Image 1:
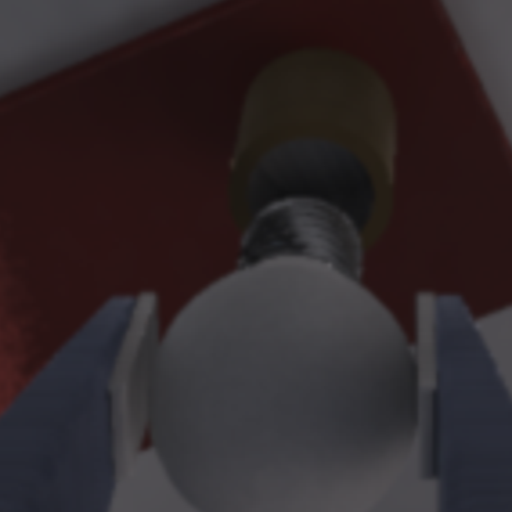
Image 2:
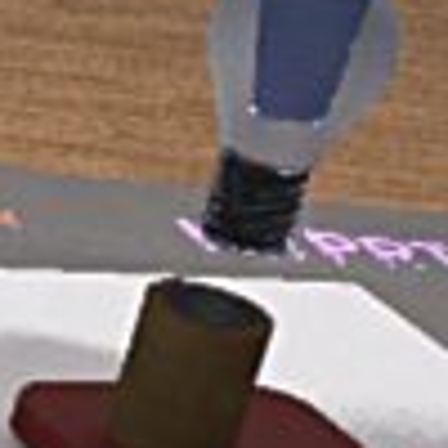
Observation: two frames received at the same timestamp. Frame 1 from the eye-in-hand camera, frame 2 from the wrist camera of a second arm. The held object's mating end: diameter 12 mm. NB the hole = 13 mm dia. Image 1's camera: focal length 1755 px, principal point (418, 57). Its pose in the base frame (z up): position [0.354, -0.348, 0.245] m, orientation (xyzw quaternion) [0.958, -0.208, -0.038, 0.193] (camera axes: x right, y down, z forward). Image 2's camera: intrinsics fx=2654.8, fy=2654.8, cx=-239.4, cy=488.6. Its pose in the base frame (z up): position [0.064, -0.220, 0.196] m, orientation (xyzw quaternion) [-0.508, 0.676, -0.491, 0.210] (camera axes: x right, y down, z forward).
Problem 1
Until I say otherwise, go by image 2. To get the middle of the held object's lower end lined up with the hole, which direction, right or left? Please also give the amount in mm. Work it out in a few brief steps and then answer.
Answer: Leading end at (240, 240), hole at (210, 306)
Gap along the axis ≈ 9.3 mm
Pushed straight in, it lands at (218, 309)
Its miss has a component of 8.8 px right
Scale that way ≈ 8.12 px/mm
Offset = 8.8 / 8.12 = 1.1 mm
Final answer: 1.1 mm left
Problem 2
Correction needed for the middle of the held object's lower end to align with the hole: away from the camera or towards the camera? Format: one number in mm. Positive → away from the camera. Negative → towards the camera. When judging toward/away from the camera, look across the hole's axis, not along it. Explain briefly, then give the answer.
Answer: Image 2: leading end at (240, 240), hole at (210, 306)
Image 1: leading end at (302, 249), hole at (310, 195)
Let g be the gap along the axis, d the offset away from image 2's camera, and s the offset to the right in image 2
s ≈ 1.1 mm
In image 2 it looks 8.7 mm out along the axis: 0.94 g + 0.33 d = 8.7
In image 1 it looks -0.3 mm across the axis (right is positive): 0.99 d - 0.13 s = -0.3
Solving: g = 9.3 mm, d = -0.2 mm
Final answer: 0.2
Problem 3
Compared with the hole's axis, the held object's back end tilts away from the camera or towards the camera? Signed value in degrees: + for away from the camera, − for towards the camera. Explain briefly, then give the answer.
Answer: Leading end at (240, 240)
10 mm back along its center line: (264, 165)
If it were straight, that would be at (264, 165)
The difference has a component of 0.1 px towards the camera
At about 2.3 px/mm, that's 0.1 / 2.3 = 0.0 mm
Its back end leans asin(0.0 / 10) = 0° that way
Final answer: 0
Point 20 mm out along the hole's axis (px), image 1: (300, 296)
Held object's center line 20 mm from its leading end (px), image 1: (289, 361)
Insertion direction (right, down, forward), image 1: [-0.01, -0.39, 0.92]
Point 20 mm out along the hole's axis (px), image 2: (257, 156)
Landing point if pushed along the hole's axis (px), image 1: (306, 204)
